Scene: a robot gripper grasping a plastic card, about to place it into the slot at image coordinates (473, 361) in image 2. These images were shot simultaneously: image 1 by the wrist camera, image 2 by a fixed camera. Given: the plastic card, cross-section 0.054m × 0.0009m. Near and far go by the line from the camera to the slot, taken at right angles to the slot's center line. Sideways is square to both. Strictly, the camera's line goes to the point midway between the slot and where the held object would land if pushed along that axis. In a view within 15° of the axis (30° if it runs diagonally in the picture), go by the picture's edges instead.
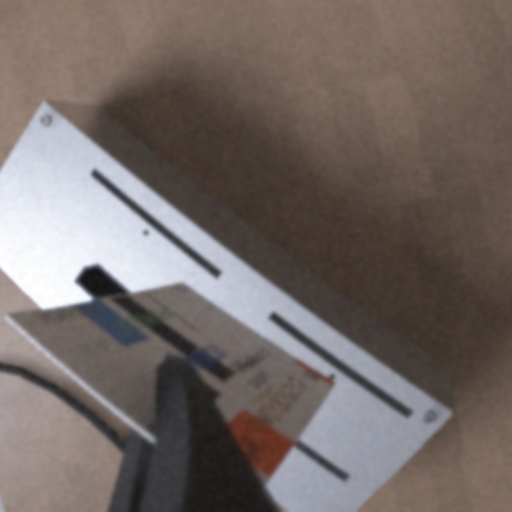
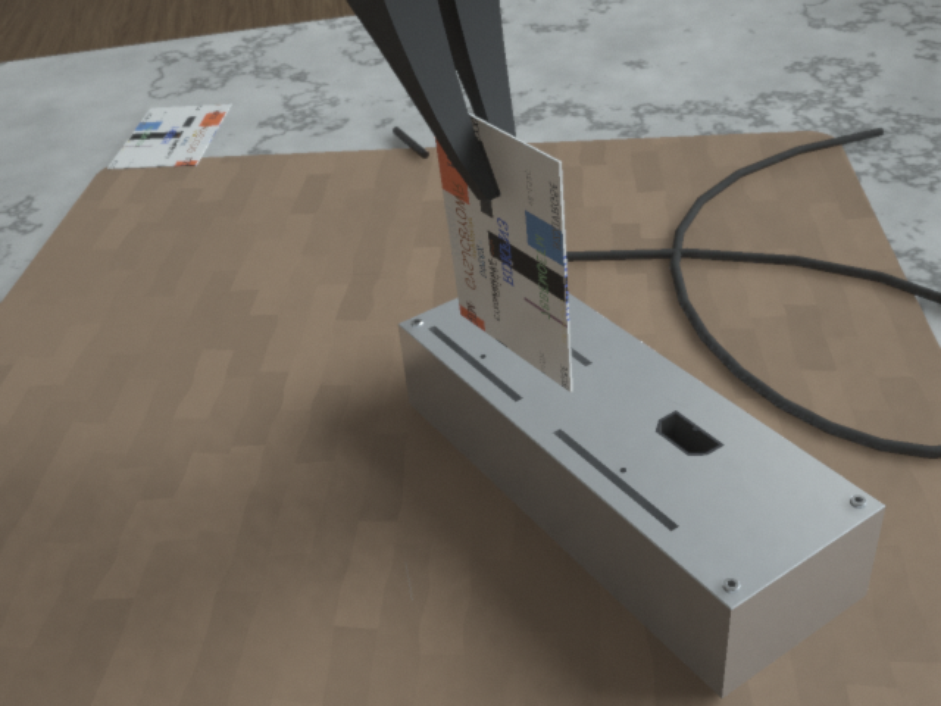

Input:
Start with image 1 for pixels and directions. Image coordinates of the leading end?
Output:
(256, 333)
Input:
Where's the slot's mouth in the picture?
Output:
(341, 366)
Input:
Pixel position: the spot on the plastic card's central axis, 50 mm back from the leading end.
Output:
(194, 370)
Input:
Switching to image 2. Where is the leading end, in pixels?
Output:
(514, 351)
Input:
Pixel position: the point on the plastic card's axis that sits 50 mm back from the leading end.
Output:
(502, 230)
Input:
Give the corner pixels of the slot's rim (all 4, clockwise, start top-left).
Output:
(427, 328), (434, 325), (523, 398), (515, 402)
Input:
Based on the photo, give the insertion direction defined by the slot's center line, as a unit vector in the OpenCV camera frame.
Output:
[0.08, 0.80, 0.60]
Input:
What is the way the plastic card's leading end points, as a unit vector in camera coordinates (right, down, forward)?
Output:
[0.10, 0.72, 0.69]
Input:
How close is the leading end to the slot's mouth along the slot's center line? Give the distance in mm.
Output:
20.3 mm
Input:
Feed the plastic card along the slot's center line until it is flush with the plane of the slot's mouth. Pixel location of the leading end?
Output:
(517, 399)
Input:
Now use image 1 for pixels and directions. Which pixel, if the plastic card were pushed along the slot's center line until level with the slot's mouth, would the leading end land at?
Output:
(272, 315)
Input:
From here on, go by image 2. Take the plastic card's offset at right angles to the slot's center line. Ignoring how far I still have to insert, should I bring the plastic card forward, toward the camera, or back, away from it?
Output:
I should bring it back.
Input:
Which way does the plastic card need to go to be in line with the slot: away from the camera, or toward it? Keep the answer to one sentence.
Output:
It needs to go away from the camera.
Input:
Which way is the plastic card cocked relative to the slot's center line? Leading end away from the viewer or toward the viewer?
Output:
Away
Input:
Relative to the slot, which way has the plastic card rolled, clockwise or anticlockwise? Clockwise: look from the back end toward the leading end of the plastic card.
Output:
Anticlockwise
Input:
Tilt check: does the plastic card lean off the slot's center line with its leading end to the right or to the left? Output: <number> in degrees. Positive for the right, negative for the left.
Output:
2
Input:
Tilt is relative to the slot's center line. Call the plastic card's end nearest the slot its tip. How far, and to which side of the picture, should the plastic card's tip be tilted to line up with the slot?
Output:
2° to the left
